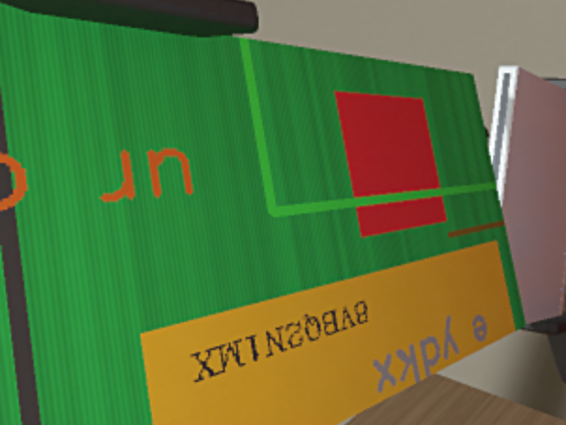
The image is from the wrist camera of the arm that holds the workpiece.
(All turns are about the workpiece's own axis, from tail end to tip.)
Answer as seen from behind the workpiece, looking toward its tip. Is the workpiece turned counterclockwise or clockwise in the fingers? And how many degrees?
15° counterclockwise

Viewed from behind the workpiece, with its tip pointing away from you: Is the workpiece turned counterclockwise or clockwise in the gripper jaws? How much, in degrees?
15° counterclockwise

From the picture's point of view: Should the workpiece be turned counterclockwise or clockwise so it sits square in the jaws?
clockwise

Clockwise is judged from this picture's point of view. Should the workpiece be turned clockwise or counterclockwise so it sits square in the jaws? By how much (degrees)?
15° clockwise
